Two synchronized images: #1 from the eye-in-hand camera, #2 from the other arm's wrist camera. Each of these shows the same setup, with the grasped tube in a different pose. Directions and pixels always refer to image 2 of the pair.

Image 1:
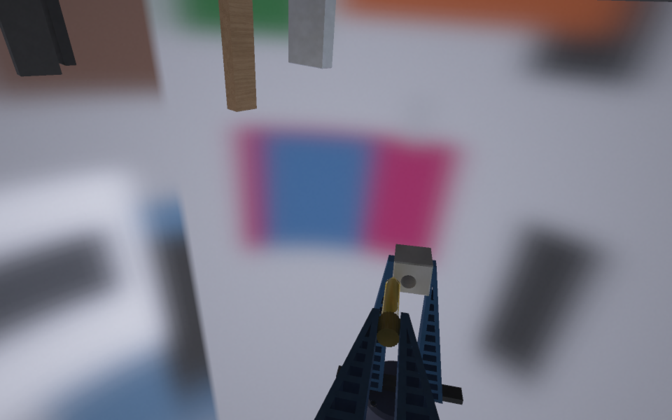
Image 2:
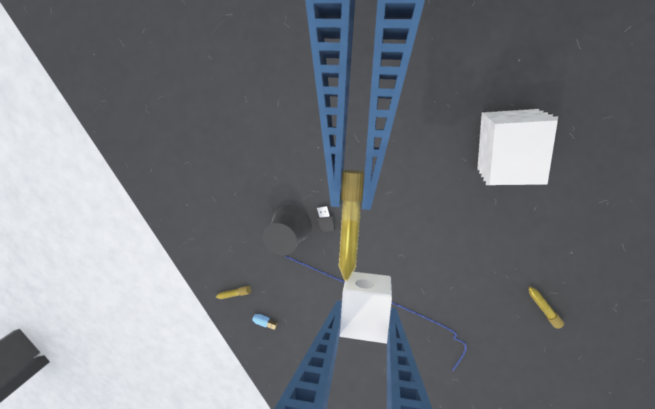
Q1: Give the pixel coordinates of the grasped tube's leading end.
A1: x=346, y=280

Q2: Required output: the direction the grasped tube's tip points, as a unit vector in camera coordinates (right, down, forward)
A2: [-0.05, 0.97, 0.26]

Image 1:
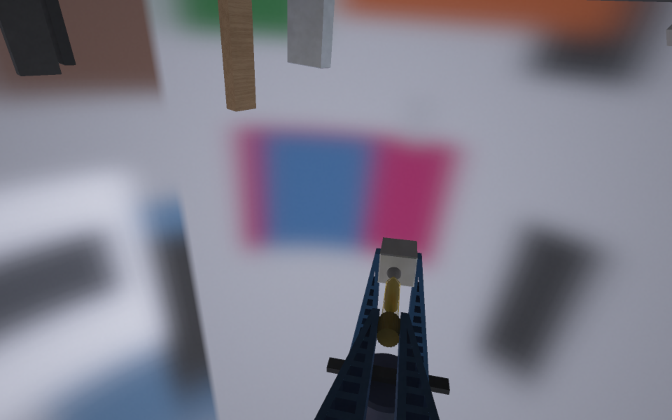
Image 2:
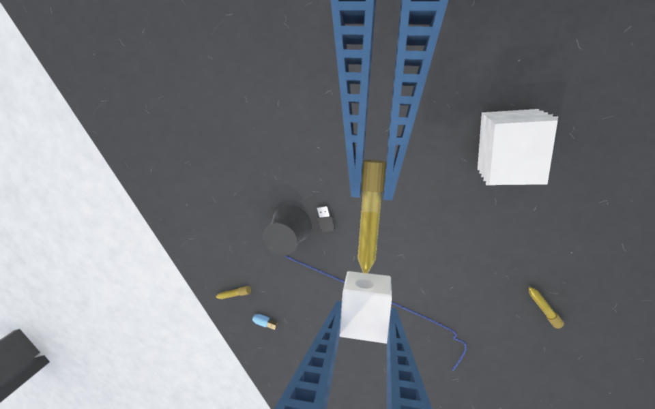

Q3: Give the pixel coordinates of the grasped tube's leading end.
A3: x=365, y=273

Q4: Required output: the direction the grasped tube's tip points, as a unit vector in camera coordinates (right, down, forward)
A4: [-0.05, 0.96, 0.26]

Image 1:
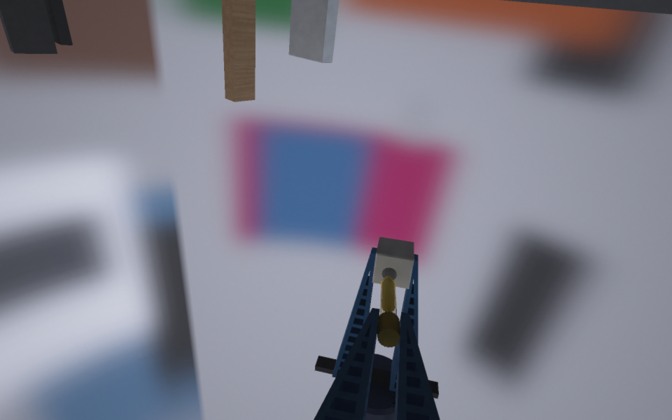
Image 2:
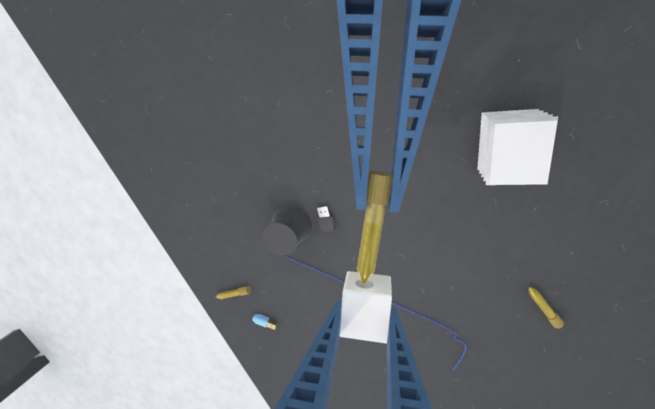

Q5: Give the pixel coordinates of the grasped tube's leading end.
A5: x=363, y=283

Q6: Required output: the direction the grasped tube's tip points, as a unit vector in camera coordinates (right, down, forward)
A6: [-0.12, 0.96, 0.27]
